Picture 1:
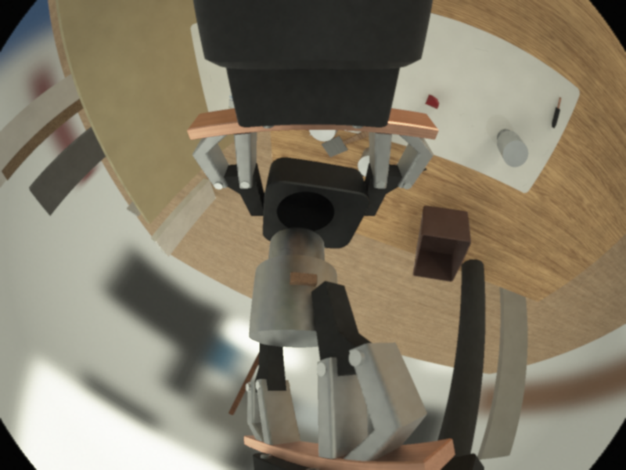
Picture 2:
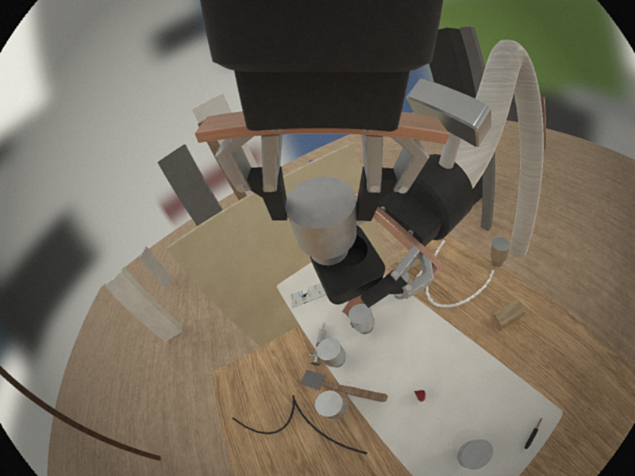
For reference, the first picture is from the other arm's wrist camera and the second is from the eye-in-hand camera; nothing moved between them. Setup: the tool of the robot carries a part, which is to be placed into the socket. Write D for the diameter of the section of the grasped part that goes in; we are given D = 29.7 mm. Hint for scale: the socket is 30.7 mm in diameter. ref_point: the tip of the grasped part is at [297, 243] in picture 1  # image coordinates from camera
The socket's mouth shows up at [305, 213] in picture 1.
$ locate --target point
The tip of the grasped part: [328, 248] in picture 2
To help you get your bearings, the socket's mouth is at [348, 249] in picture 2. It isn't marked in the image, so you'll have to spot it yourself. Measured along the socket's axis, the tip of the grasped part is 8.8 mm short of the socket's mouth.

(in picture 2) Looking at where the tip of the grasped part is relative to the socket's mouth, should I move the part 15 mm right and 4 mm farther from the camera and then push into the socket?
Yes. It's already straight, so go ahead.
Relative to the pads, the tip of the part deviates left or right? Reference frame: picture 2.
Right
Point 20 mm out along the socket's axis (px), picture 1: [305, 244]
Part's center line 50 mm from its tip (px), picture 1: [294, 334]
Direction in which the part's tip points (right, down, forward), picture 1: [-0.01, -0.79, 0.61]
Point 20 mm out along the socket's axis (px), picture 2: [348, 234]
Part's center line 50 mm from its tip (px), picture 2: [320, 203]
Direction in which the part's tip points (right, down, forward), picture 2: [0.14, 0.56, 0.81]
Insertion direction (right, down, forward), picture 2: [0.12, 0.57, 0.82]
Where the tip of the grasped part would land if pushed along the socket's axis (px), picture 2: [329, 254]
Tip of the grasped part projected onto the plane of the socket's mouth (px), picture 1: [297, 231]
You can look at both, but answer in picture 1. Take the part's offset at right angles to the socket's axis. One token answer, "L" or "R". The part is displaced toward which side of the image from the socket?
L
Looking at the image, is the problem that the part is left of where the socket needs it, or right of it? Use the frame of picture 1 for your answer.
It's left of it.
